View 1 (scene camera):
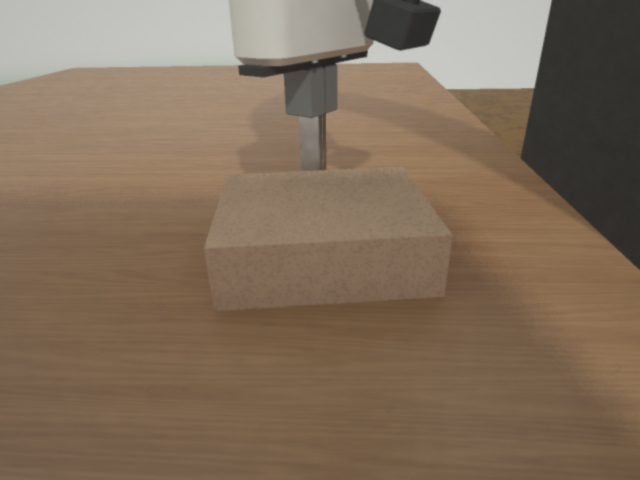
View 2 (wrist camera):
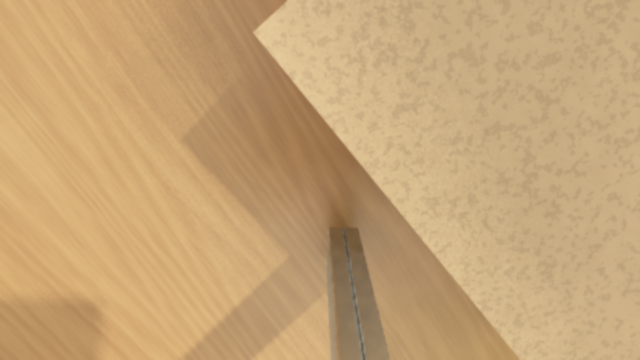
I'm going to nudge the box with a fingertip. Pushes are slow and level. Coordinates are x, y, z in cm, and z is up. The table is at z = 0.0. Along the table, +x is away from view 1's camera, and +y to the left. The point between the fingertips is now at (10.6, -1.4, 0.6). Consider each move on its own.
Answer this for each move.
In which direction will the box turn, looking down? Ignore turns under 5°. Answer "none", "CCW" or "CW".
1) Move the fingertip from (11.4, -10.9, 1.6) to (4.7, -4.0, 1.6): none
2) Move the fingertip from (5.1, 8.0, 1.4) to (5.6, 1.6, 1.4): CW
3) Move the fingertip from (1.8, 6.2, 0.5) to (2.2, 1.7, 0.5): none
